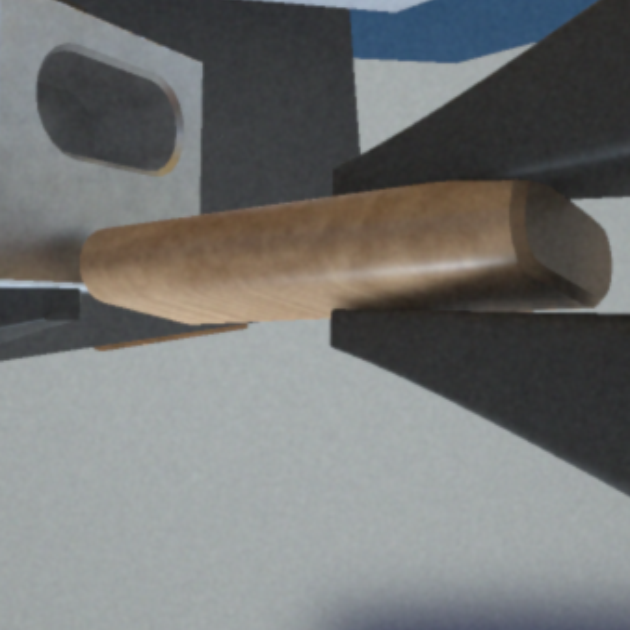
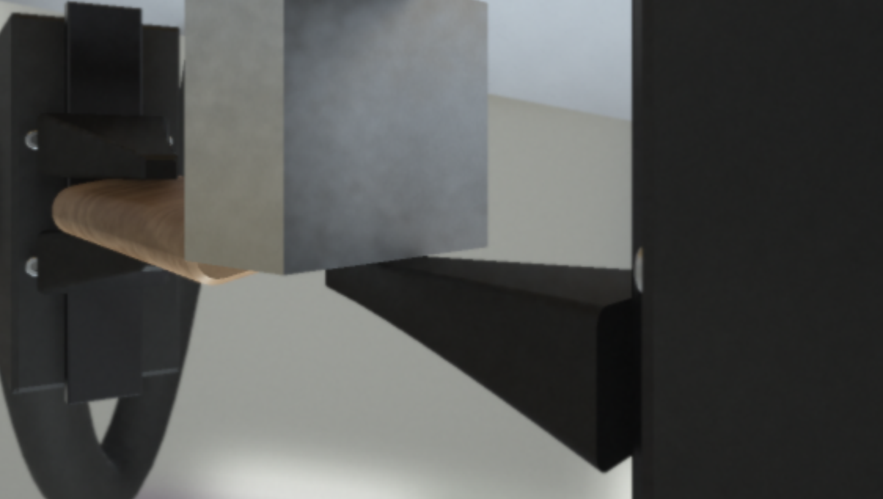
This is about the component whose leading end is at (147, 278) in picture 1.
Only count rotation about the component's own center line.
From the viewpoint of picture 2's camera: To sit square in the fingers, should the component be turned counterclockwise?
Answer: No
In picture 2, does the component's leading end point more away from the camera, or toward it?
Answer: Toward
